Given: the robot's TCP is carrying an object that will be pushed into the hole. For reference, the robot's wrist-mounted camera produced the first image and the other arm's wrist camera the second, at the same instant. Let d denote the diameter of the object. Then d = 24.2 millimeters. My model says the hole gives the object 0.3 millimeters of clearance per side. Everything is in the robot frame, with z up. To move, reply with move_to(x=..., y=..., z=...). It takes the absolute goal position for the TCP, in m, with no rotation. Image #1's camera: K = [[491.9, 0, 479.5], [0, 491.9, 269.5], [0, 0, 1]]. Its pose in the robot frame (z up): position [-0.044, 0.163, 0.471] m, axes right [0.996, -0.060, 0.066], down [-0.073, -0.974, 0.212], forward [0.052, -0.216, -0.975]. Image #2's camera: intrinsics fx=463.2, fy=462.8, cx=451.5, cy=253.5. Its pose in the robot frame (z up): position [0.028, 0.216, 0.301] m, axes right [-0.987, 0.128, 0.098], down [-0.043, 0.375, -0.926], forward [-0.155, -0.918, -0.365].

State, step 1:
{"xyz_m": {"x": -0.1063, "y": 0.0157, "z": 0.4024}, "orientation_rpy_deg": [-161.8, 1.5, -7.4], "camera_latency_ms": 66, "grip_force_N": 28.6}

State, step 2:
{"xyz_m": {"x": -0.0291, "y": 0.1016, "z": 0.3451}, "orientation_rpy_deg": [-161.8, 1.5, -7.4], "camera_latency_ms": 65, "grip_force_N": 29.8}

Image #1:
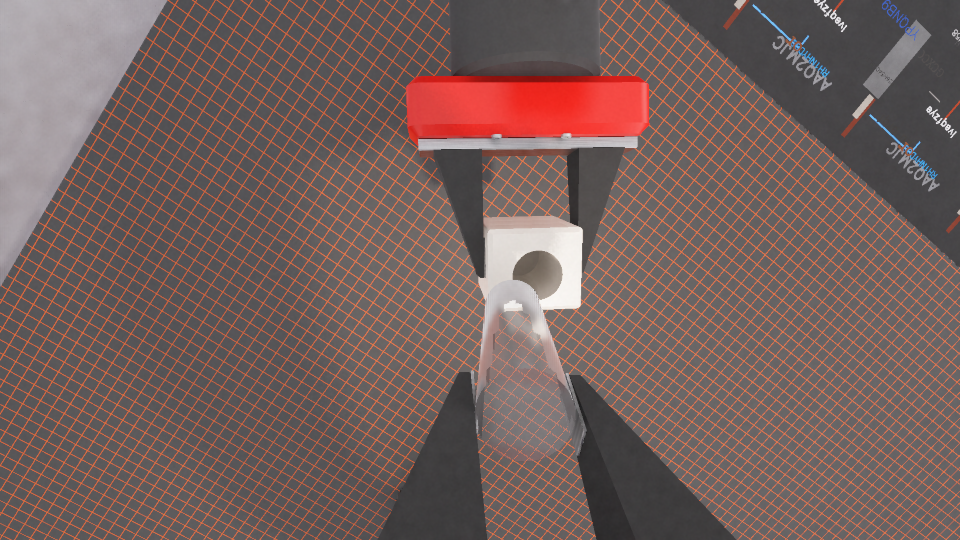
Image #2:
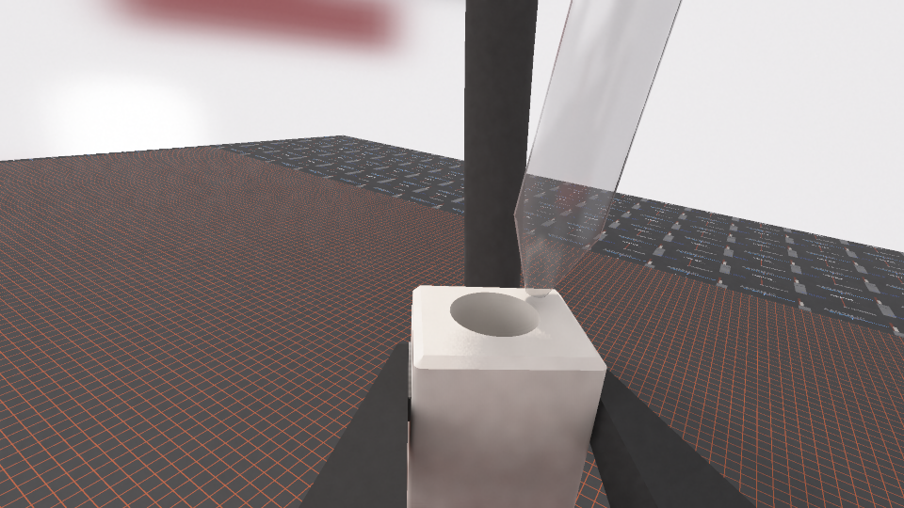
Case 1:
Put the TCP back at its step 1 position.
move_to(x=-0.1063, y=0.0157, z=0.4024)
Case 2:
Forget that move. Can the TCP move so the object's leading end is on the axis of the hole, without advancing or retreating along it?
move_to(x=-0.0153, y=0.1096, z=0.3447)
